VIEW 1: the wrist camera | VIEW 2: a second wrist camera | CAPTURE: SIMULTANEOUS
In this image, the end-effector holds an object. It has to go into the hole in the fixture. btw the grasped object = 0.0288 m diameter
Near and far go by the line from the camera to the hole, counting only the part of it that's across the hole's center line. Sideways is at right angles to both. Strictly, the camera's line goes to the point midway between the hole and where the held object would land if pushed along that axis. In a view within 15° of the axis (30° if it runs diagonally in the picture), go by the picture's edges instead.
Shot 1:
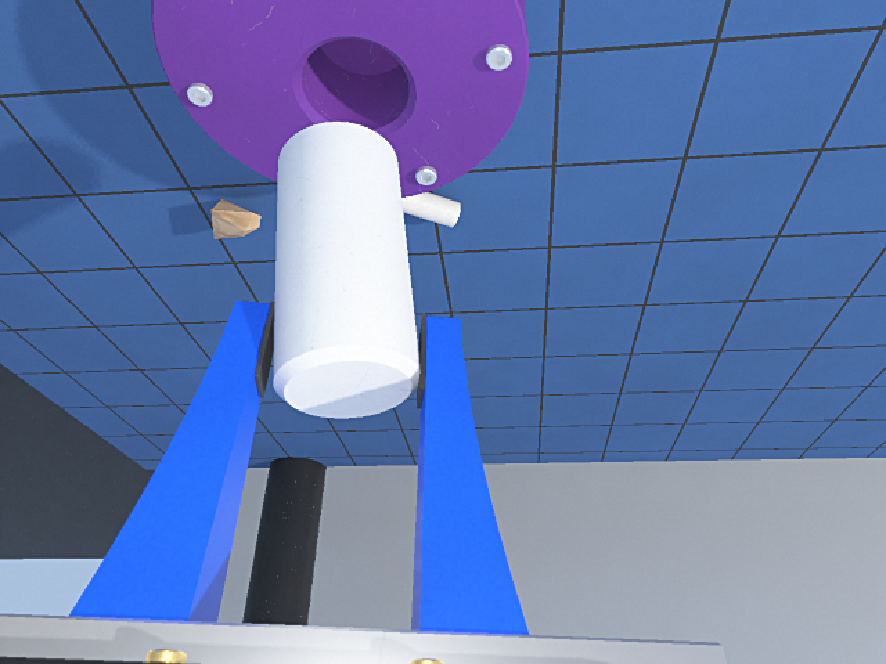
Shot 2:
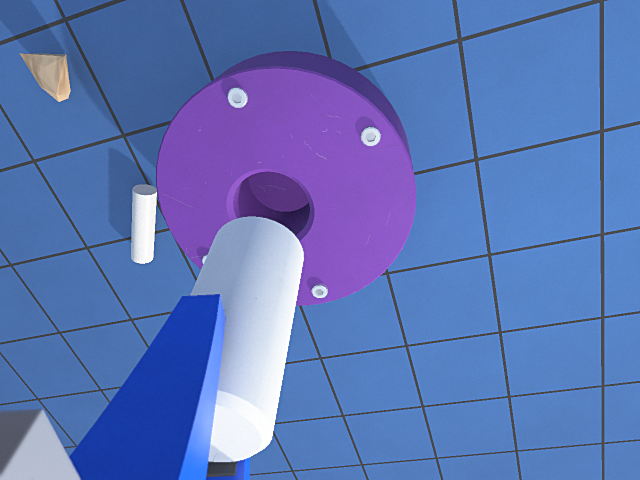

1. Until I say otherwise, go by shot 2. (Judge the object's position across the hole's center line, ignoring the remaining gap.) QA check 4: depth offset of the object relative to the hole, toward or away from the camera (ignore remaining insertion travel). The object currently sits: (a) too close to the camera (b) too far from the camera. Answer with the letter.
a
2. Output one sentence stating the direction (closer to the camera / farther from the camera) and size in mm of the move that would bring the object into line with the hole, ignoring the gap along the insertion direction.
Move it 2.2 mm farther from the camera.
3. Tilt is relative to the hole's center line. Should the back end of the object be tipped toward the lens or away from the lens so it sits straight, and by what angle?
Toward the lens, 7°
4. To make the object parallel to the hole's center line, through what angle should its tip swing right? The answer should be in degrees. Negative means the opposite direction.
+3
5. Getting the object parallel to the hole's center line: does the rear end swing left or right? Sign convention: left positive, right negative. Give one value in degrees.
+3
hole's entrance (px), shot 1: (355, 92)
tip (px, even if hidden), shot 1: (338, 163)
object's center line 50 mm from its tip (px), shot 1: (346, 336)
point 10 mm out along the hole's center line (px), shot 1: (351, 117)
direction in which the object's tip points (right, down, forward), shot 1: [-0.11, -0.85, 0.52]
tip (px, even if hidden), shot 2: (259, 249)
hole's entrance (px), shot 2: (270, 210)
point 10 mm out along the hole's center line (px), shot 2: (265, 222)
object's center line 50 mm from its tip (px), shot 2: (220, 383)
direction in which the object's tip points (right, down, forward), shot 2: [0.09, -0.62, 0.78]
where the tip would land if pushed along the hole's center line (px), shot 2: (276, 207)
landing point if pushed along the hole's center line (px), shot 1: (350, 84)
